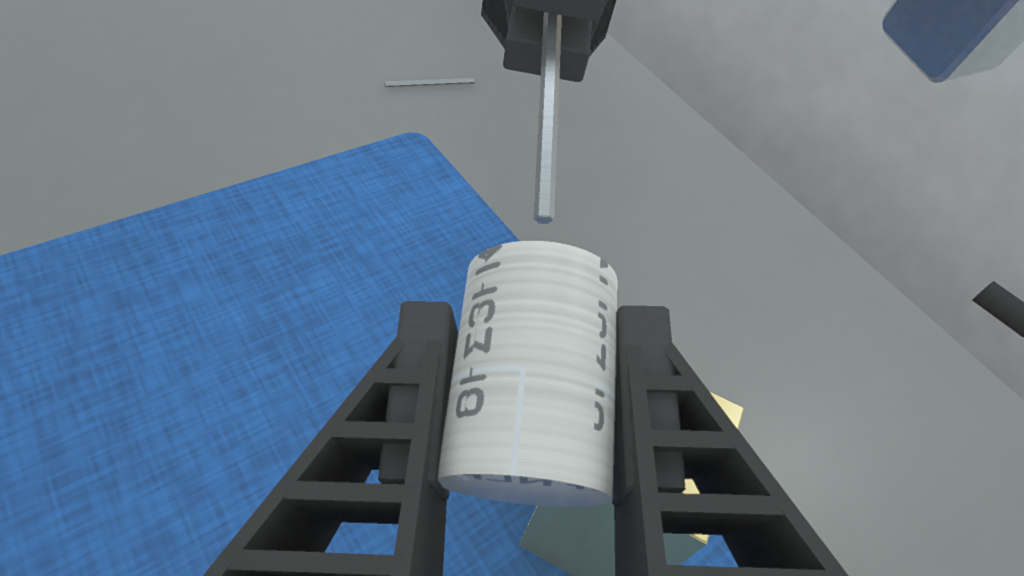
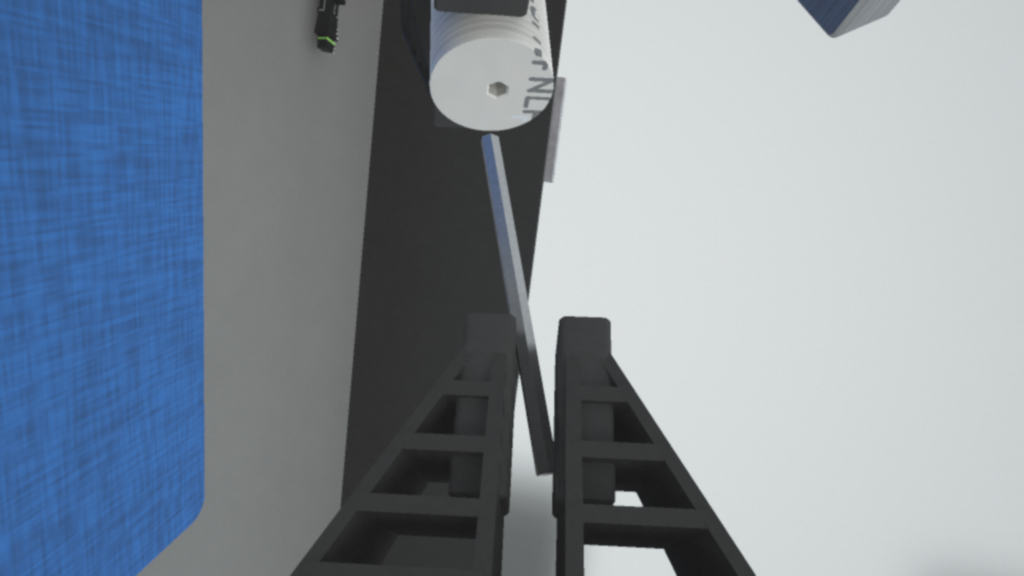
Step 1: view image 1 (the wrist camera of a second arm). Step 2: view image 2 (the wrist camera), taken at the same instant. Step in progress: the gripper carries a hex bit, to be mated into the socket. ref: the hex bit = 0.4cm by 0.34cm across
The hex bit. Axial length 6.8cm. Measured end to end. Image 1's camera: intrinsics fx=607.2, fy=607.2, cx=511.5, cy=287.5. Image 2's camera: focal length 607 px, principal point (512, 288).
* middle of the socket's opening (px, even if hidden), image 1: (539, 276)
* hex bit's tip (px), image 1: (543, 220)
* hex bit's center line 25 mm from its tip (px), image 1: (548, 112)
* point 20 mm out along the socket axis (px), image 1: (547, 185)
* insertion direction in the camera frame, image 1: [-0.10, 0.89, -0.45]
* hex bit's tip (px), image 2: (489, 138)
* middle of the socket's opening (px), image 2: (497, 90)
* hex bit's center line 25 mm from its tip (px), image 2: (507, 243)
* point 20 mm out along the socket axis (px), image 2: (501, 163)
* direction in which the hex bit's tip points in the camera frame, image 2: [-0.15, -0.90, 0.40]
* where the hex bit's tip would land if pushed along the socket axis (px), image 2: (487, 90)
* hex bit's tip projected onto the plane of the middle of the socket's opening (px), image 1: (538, 282)
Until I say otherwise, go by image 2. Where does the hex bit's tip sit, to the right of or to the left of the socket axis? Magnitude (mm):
2.2 mm left
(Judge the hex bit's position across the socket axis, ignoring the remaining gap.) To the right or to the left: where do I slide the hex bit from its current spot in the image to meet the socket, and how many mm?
To the right, 2.2 mm
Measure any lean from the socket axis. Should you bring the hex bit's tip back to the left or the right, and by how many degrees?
The right, 6°
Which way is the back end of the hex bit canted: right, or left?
It's canted right.
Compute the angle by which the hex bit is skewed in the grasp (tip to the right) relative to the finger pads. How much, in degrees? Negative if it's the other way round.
-12
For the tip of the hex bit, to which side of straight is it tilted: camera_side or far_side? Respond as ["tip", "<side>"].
["tip", "camera_side"]
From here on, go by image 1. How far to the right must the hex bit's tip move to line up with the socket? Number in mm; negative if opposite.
0.2
